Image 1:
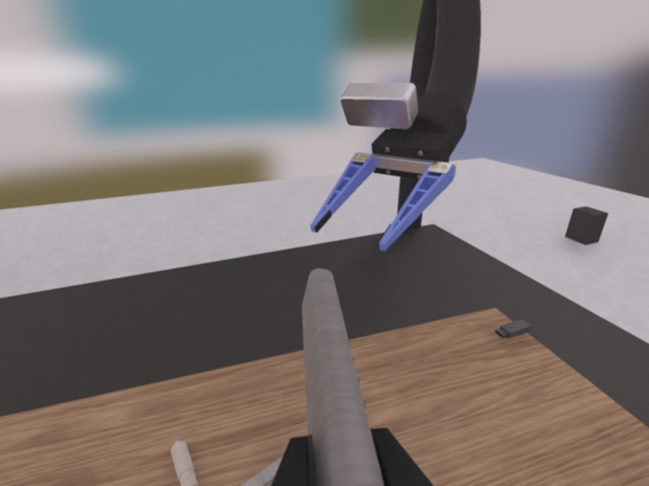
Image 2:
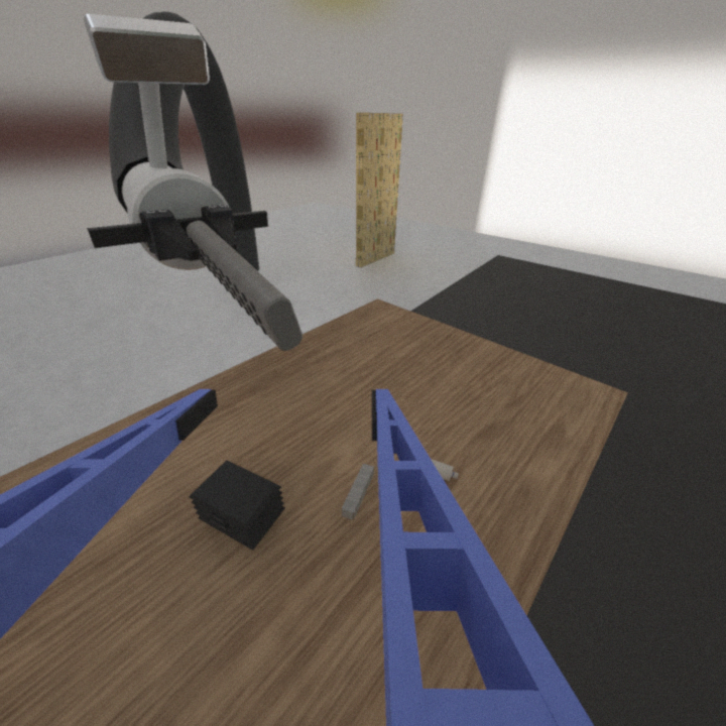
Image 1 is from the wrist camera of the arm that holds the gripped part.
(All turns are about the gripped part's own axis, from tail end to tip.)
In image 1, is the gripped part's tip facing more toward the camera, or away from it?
Away
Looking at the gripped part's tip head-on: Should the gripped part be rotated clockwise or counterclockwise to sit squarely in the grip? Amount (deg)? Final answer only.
Clockwise, 16°
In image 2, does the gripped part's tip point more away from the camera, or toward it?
Toward
